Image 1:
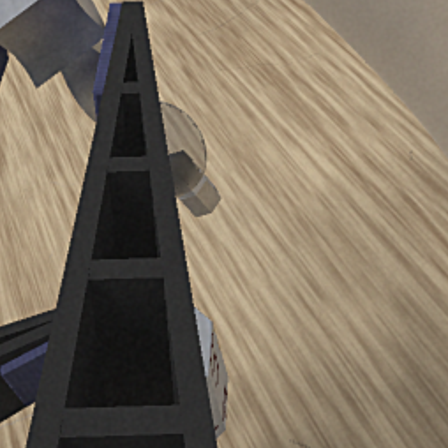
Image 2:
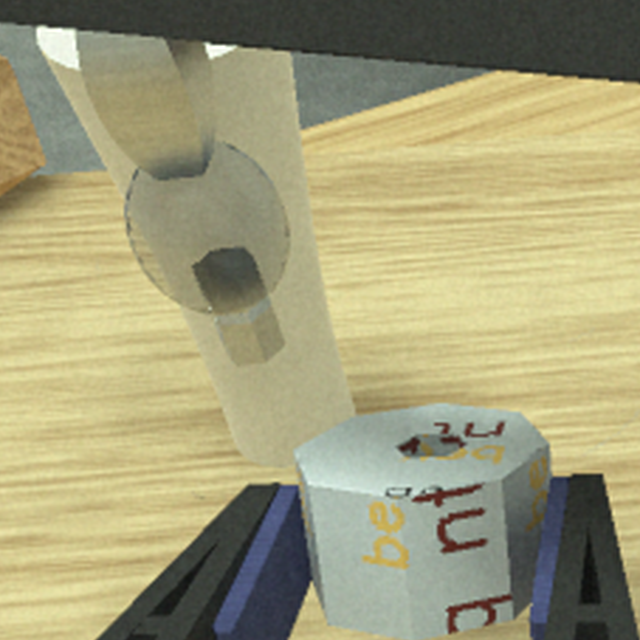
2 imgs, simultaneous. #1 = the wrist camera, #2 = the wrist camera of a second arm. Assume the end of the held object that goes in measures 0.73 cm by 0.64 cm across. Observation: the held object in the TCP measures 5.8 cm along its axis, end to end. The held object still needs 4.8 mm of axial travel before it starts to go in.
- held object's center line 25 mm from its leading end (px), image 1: (135, 121)
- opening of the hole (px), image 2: (431, 445)
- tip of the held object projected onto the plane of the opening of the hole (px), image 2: (261, 386)
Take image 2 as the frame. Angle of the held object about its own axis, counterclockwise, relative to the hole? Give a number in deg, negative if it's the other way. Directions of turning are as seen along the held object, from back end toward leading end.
1
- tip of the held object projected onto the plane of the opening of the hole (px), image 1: (210, 219)
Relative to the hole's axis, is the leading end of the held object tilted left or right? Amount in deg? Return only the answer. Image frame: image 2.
9° right
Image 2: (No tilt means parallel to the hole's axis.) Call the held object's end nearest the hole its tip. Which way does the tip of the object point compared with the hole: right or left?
Right
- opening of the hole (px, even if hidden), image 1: (140, 357)
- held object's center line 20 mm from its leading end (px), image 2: (200, 203)
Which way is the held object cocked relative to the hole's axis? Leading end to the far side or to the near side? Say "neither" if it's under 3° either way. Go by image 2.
far side
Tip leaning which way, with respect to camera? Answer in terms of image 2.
Away from the camera.
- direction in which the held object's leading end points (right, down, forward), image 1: [0.51, 0.71, 0.49]
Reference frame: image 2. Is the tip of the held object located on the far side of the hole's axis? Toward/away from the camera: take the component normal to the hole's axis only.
yes
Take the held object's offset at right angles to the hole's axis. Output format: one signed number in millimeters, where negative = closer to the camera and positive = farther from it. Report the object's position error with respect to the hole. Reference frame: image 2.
26.9
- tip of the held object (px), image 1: (206, 202)
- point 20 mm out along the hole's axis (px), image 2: (412, 259)
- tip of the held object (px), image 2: (256, 348)
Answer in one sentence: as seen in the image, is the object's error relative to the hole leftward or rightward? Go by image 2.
Its error is leftward.
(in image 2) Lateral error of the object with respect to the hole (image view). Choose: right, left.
Left
